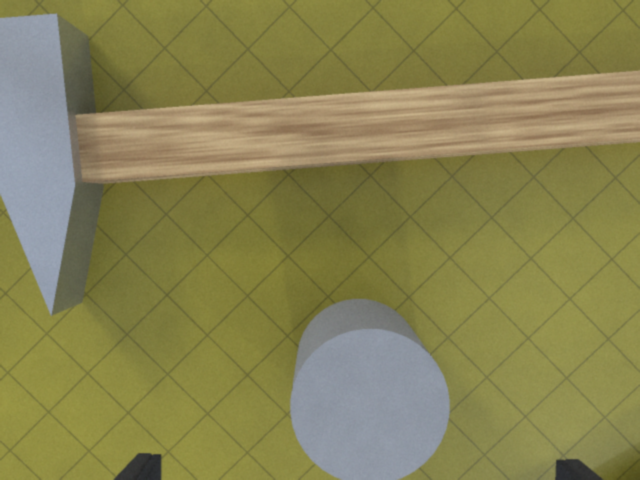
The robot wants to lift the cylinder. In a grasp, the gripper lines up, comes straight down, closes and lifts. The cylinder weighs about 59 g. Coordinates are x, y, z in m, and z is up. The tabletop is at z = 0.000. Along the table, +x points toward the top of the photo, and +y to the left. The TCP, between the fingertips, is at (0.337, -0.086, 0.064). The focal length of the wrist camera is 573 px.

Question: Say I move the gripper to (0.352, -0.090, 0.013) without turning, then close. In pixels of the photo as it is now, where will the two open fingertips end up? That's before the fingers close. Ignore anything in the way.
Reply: (218, 354) and (505, 358)

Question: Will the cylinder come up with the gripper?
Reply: Yes
